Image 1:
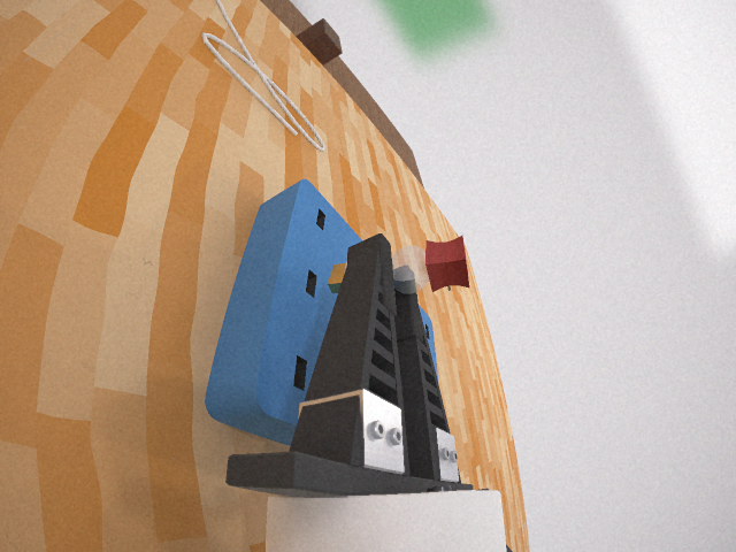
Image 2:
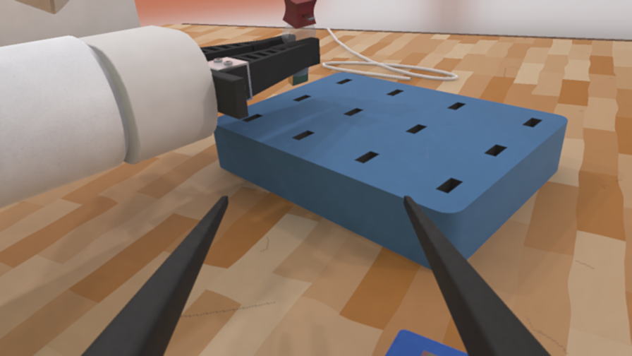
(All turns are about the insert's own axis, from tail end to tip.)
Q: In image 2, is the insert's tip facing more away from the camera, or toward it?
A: Away
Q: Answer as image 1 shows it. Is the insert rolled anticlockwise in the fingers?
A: No
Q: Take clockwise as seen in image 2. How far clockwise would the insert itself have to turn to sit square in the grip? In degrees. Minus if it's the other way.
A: -10.5
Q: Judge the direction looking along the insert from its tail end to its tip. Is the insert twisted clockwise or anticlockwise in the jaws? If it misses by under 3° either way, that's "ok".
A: Clockwise
